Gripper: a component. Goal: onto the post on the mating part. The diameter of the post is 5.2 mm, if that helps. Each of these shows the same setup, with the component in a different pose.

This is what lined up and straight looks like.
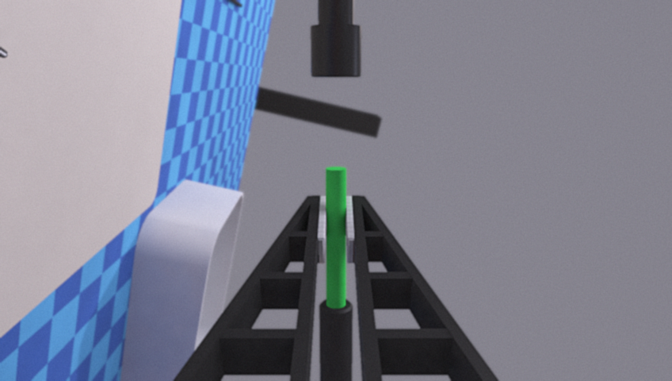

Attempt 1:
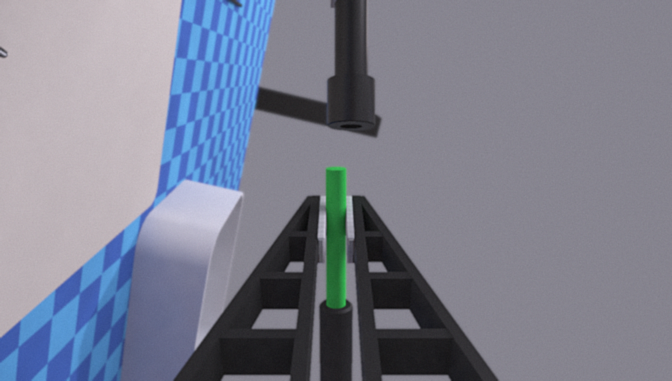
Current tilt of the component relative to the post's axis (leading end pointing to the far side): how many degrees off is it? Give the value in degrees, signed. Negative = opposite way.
-17
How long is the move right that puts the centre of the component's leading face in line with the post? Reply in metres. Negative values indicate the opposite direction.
-0.0037

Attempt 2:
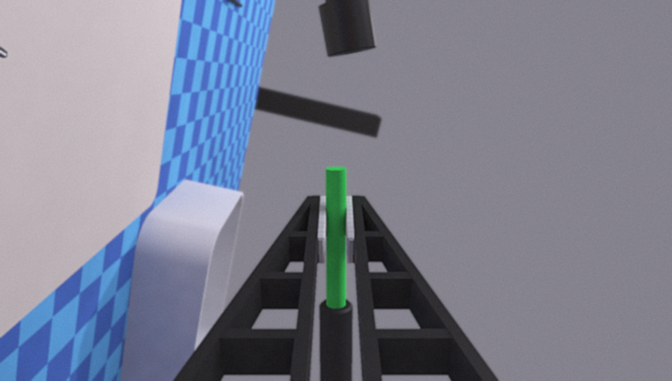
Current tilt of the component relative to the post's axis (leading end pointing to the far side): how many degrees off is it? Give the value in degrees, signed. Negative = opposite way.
0
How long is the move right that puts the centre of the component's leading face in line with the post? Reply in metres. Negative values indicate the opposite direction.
-0.0038

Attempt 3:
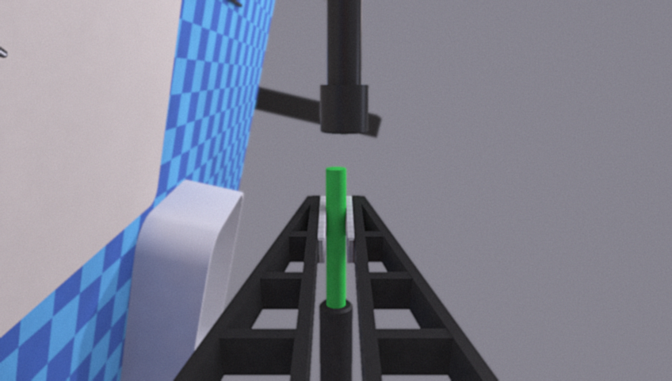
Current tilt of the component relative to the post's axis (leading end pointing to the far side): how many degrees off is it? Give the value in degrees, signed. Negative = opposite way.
0
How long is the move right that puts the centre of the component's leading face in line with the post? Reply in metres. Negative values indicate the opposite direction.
-0.0020

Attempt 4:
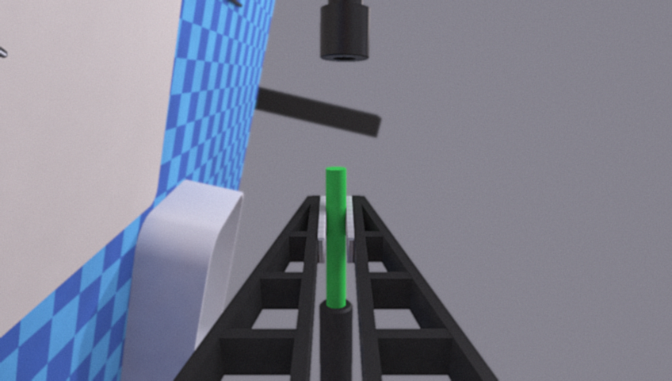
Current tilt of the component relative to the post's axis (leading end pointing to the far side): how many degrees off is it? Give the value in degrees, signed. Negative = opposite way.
-6
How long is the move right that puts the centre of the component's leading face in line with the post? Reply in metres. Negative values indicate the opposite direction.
-0.0021

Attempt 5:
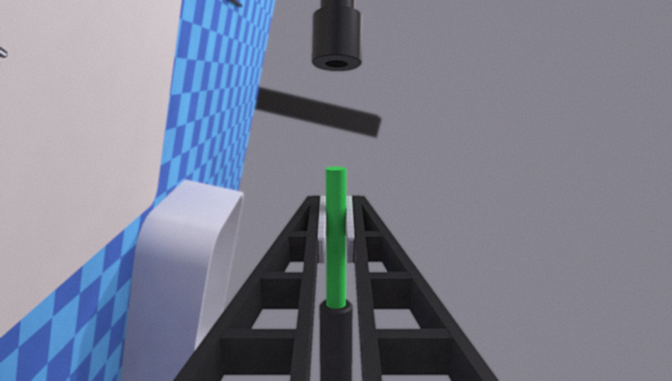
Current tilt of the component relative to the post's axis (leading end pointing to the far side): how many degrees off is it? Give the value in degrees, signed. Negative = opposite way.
-17
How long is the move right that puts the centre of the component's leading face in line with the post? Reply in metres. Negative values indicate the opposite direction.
-0.0002

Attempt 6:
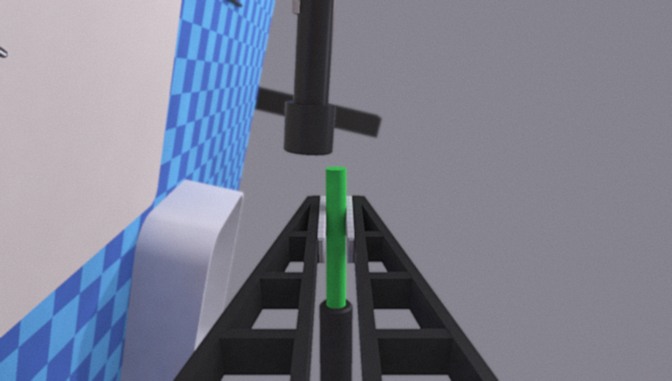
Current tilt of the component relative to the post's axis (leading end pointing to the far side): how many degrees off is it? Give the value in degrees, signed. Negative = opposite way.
1
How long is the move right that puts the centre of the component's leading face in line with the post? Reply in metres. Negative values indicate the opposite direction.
0.0069
